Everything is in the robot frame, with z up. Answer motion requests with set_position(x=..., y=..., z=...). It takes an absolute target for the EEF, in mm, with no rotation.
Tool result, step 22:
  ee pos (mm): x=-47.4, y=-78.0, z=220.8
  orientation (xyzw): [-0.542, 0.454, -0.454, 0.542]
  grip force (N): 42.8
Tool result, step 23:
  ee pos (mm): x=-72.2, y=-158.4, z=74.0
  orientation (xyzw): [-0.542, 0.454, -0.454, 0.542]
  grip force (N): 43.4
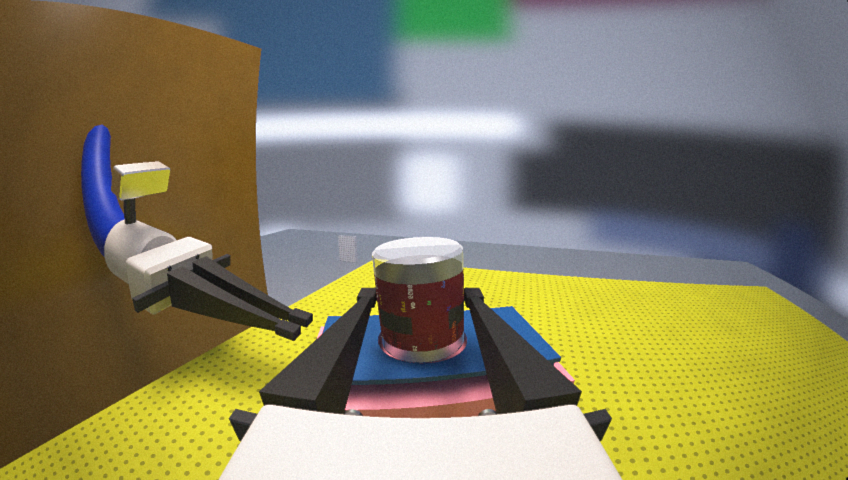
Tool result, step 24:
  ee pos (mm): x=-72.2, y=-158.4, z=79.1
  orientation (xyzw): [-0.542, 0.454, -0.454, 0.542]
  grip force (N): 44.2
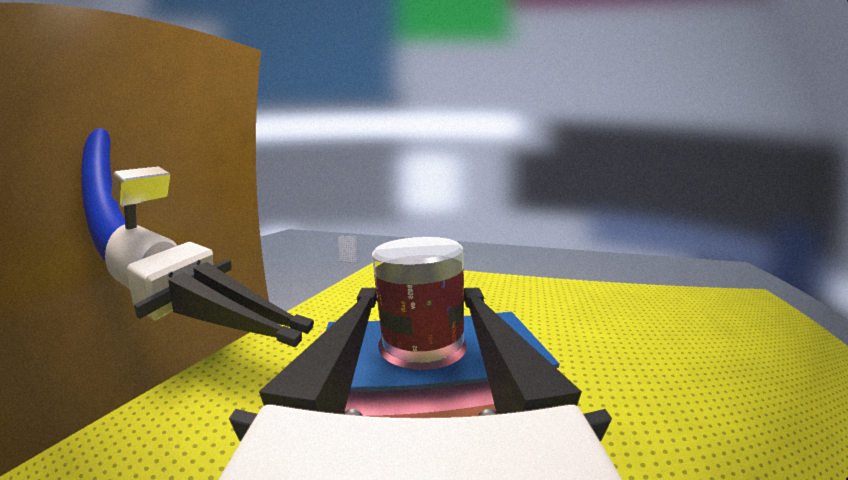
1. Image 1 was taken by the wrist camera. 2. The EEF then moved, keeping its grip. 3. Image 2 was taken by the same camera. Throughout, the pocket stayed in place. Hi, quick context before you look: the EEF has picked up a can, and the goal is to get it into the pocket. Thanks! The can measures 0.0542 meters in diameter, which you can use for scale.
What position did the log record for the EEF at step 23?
x=-72.2, y=-158.4, z=74.0
